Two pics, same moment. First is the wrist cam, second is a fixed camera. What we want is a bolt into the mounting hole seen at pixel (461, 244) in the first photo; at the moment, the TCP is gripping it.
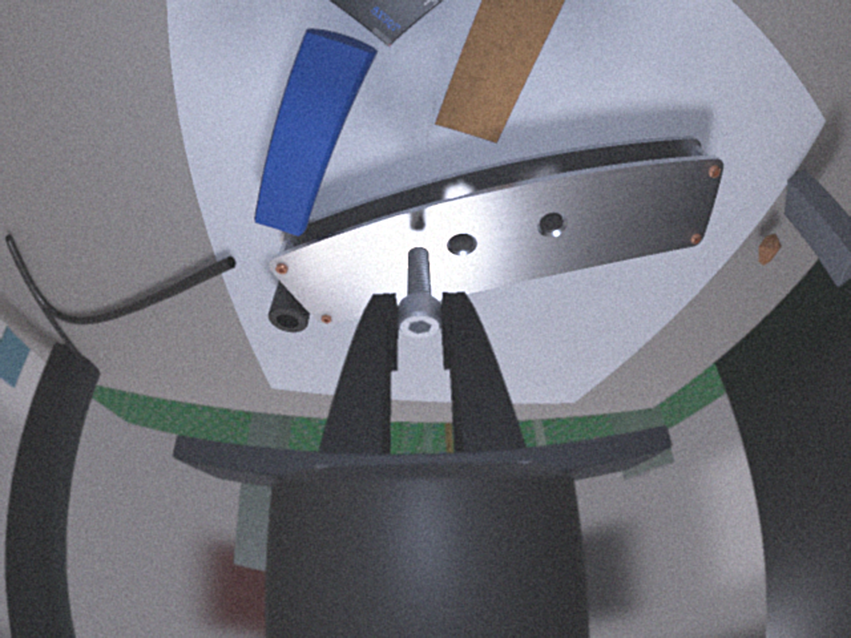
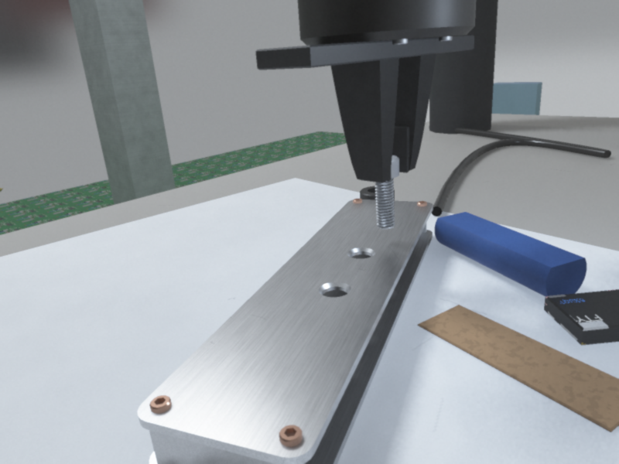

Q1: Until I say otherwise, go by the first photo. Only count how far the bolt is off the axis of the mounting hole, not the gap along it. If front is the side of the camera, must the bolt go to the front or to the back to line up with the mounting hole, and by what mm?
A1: To the back, 4.0 mm.
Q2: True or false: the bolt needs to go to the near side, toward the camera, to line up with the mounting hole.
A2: False
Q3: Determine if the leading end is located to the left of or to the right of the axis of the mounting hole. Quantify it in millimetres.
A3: left, 15.2 mm
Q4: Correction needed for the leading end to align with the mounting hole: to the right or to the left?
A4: right
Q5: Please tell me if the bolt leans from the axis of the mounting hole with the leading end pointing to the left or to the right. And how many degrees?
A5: 0°
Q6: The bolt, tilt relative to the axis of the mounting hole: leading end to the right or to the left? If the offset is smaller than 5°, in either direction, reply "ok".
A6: ok
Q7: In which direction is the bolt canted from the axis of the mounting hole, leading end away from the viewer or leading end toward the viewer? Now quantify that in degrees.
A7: toward, 1°
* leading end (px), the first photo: [418, 253]
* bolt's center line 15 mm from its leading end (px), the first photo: [419, 287]
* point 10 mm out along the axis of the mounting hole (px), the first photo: [464, 264]
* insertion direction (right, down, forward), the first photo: [-0.03, -0.81, 0.59]
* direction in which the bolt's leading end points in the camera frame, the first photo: [-0.02, -0.81, 0.58]
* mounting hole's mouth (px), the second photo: [361, 253]
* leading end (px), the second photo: [385, 226]
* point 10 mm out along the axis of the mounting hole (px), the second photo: [360, 230]
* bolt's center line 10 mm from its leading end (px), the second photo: [385, 204]
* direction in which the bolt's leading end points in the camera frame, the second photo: [0.08, 0.94, 0.34]
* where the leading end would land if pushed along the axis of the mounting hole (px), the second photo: [386, 242]
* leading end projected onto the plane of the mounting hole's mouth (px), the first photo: [418, 239]
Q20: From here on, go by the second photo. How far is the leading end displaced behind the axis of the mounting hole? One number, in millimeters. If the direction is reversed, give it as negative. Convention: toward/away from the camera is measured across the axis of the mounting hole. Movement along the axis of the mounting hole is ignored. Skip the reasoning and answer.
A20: +11.6
